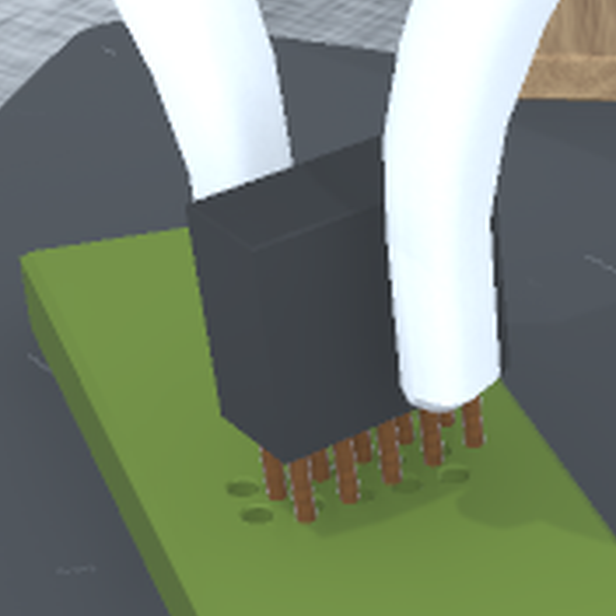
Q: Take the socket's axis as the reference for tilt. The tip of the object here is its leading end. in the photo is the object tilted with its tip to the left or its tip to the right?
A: right
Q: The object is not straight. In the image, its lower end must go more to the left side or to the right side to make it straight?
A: left
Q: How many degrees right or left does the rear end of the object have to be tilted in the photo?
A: 3° right.
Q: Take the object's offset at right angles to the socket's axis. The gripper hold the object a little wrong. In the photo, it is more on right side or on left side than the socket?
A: Right side
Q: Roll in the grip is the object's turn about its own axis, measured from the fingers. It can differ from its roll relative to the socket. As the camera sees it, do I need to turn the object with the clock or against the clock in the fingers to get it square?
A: against
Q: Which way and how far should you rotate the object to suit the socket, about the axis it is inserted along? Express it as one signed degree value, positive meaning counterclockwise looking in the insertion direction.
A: -16°
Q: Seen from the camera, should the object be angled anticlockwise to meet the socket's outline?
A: No
